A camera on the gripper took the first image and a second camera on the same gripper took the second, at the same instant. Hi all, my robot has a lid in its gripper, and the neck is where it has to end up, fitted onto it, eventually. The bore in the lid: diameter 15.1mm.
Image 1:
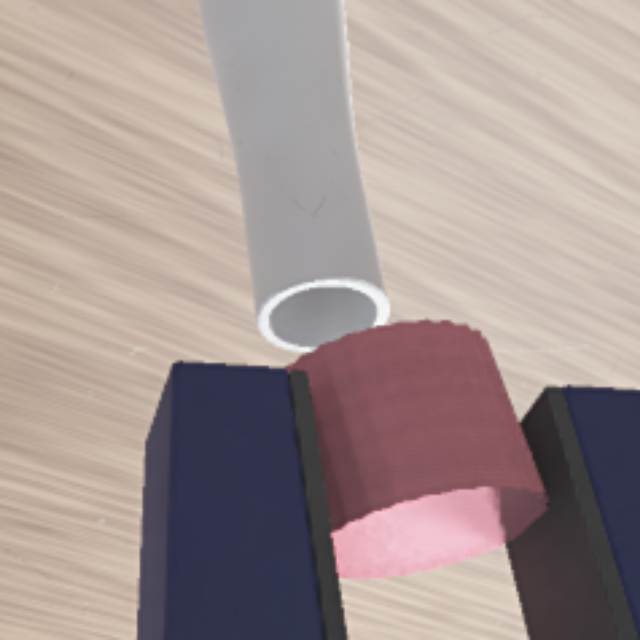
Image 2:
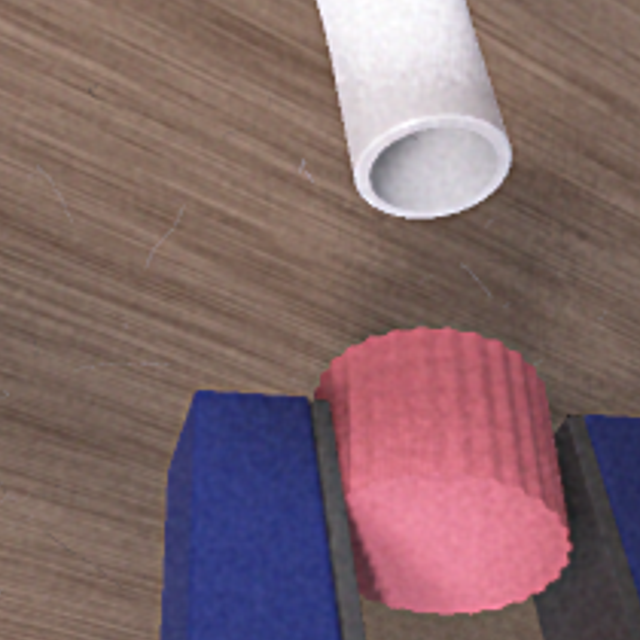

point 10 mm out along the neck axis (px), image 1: (337, 406)

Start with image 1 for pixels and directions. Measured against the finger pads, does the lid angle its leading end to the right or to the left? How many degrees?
9 deg left
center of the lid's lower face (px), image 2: (428, 402)
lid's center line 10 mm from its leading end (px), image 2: (436, 504)
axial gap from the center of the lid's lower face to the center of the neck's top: 14.8 mm
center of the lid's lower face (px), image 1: (377, 375)
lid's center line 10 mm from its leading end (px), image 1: (413, 488)

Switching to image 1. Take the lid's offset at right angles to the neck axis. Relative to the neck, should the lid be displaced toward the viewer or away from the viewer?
Away from the viewer

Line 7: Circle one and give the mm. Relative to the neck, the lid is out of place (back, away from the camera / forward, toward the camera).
Forward, toward the camera, 12.8 mm
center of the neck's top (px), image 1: (323, 317)
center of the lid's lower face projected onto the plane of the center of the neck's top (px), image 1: (350, 237)
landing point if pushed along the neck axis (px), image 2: (399, 264)
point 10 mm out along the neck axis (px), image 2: (456, 263)
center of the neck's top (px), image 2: (433, 170)

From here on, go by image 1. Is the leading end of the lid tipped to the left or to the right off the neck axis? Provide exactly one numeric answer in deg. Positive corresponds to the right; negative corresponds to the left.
-6

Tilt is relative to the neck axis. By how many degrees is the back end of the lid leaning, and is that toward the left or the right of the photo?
6°, toward the right.
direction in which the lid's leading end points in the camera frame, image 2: [0.12, -0.63, 0.77]

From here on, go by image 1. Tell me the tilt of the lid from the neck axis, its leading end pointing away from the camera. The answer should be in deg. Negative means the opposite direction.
-8

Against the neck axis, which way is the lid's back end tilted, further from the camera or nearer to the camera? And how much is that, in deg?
8 deg further

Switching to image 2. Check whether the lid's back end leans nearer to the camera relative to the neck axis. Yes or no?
yes

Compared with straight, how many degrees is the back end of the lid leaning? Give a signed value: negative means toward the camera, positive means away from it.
-8°

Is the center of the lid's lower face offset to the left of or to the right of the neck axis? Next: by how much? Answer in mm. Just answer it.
4.8 mm left

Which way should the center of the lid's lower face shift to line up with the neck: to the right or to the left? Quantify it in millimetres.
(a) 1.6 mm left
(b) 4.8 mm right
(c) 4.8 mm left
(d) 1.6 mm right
b
